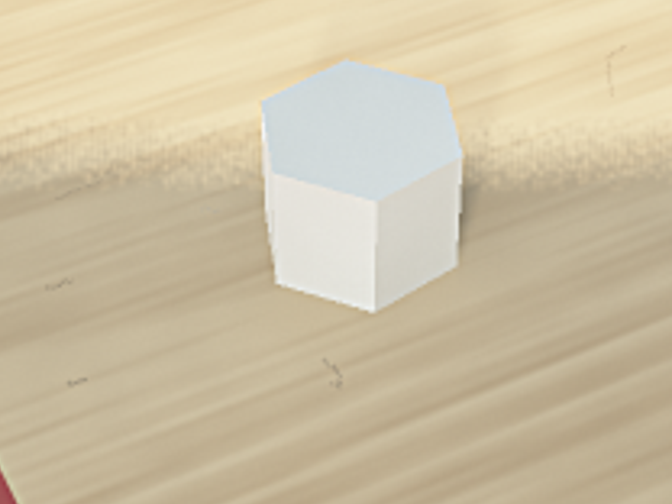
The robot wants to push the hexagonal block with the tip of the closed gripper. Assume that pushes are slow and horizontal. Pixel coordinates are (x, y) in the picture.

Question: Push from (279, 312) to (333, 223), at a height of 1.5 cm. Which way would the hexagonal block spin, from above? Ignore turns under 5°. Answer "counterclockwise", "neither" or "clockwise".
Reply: neither
